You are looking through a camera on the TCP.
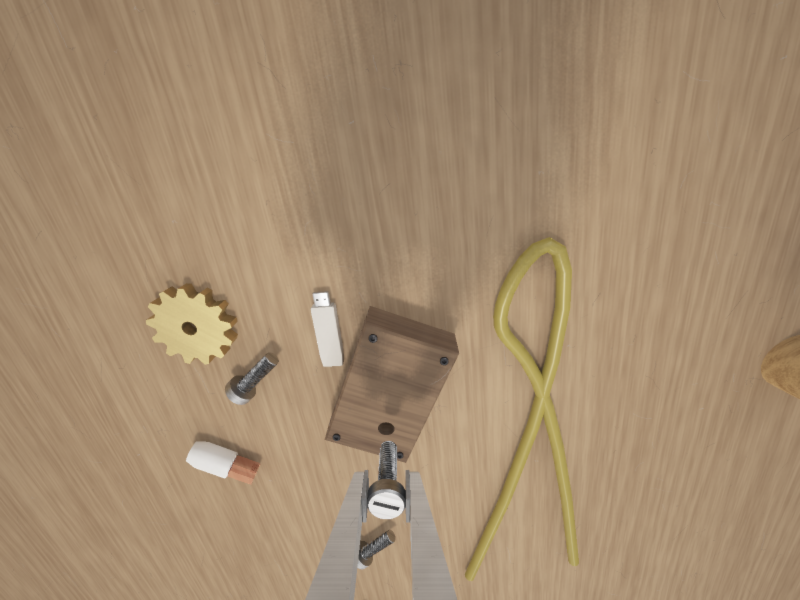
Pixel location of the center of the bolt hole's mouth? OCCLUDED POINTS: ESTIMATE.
(386, 428)
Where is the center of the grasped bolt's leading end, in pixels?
(388, 447)
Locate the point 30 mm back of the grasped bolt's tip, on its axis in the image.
(386, 502)
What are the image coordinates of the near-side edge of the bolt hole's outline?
(386, 422)
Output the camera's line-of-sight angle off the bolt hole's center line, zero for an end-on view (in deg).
42.8 degrees
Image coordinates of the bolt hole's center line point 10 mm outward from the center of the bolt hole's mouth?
(384, 443)
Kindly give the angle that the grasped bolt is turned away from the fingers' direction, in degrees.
0.0 degrees
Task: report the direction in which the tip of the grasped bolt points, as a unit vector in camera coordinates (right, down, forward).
[0.00, -0.34, 0.94]
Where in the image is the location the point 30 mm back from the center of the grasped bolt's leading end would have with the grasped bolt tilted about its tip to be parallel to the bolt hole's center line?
(384, 505)
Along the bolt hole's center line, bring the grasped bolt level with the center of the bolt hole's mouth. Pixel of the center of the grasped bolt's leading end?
(390, 420)
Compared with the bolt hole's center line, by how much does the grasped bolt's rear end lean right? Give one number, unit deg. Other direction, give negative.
+1.3
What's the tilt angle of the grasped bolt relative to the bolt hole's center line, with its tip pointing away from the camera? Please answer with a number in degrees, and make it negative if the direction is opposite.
+3.7
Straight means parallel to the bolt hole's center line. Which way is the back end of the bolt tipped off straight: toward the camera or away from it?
The back end is tipped toward the camera.
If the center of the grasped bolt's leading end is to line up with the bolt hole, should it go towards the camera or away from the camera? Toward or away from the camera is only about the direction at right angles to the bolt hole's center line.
Away
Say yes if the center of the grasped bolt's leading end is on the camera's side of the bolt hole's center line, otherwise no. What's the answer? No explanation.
Yes
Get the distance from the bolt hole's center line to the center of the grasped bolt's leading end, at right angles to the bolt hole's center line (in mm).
5.7 mm
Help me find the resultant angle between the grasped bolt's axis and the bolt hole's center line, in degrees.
3.9 degrees
